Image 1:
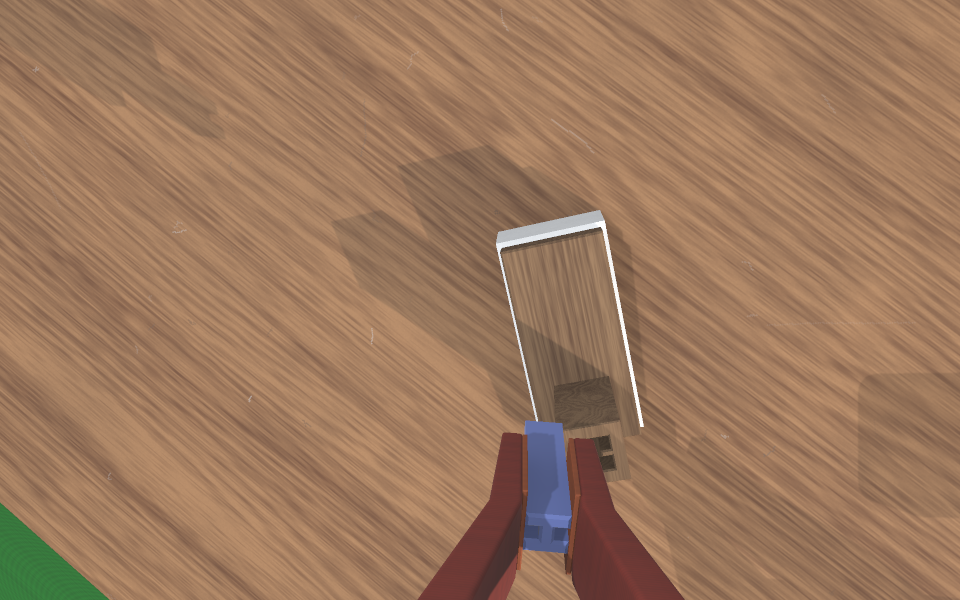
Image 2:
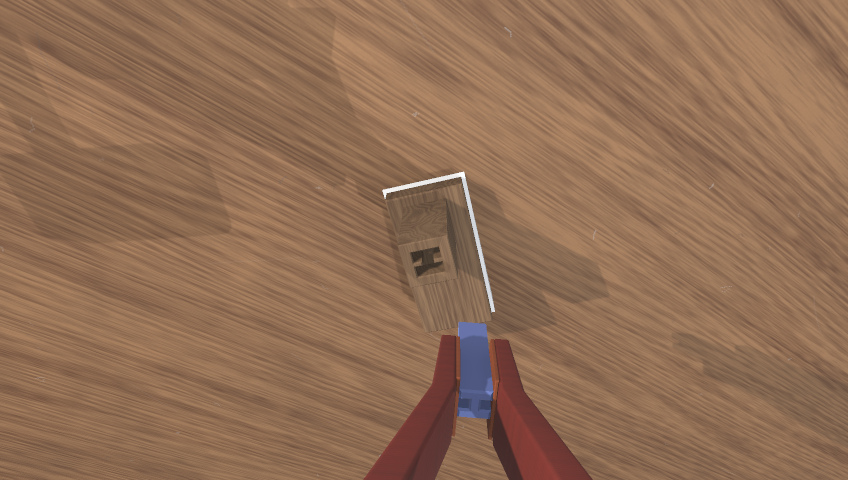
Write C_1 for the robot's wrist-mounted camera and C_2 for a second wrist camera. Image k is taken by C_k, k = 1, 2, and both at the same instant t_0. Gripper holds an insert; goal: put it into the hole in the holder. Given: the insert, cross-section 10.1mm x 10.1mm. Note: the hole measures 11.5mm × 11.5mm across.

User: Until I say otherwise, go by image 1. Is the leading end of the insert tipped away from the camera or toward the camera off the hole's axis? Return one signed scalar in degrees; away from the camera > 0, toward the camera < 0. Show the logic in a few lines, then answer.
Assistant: If it were straight, the insert would be seen about 25° from end-on
It's seen about 31° from end-on
Its tail end leans 31 - 25 = 6° away from the camera, so its leading end points toward the camera
So: -6

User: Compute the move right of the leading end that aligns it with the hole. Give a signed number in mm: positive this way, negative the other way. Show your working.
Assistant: Leading end at (542, 436), hole at (593, 455)
Gap along the axis ≈ 23.9 mm
Pushed straight in, it lands at (542, 403)
Its miss has a component of 47.1 px left
Scale that way ≈ 3.22 px/mm
Offset = 47.1 / 3.22 = 14.6 mm
So: 14.6

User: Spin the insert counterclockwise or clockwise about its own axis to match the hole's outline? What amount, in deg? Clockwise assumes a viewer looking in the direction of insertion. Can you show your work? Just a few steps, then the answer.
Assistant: Across its leading end, its midline runs from (526, 435) to (557, 437)
Matched to the hole, that would run from (526, 439) to (557, 433)
So it's rolled about 17° clockwise
So: Counterclockwise, 17 degrees

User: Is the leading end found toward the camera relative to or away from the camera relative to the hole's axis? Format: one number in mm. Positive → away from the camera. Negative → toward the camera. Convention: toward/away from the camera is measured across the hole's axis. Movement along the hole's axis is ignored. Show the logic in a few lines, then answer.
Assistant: Image 1: leading end at (542, 436), hole at (593, 455)
Image 2: leading end at (471, 333), hole at (428, 262)
Let g be the gap along the axis, d the offset away from image 1's camera, and s the offset to the right in image 1
s ≈ -14.6 mm
In image 1 it looks -6.6 mm out along the axis: 0.45 g + 0.89 d + 0.06 s = -6.6
In image 2 it looks 26.0 mm out along the axis: 0.49 g - 0.86 d + 0.12 s = 26.0
Solving: g = 24.0 mm, d = -18.6 mm
So: -18.6

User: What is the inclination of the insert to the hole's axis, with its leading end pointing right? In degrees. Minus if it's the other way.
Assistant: -1
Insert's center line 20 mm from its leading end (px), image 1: (544, 479)
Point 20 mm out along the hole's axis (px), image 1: (598, 487)
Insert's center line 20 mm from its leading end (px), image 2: (472, 364)
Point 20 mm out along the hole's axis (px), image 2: (427, 289)
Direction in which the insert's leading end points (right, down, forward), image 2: [0.06, -0.35, 0.94]
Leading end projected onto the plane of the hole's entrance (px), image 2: (467, 298)
